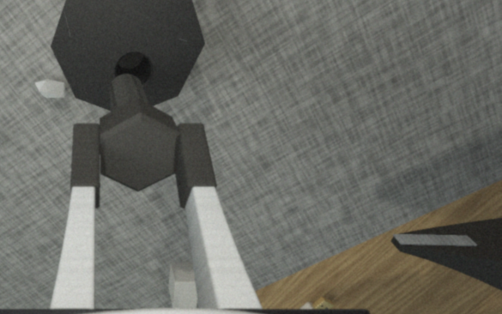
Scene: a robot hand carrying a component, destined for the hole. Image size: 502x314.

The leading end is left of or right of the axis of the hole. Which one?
Left
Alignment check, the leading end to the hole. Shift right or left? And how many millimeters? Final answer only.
Right, 6.0 mm
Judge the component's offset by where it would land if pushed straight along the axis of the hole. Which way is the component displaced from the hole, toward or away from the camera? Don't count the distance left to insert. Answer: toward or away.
away
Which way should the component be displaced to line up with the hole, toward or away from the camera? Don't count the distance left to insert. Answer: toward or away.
toward
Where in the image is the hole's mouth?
(133, 71)
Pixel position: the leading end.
(125, 89)
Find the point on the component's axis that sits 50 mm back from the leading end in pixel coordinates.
(135, 134)
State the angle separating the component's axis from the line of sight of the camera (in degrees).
18.8 degrees
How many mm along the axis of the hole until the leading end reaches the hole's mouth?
12.5 mm
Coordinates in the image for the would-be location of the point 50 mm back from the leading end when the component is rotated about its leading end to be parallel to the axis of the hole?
(135, 134)
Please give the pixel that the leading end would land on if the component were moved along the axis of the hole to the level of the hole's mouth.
(124, 81)
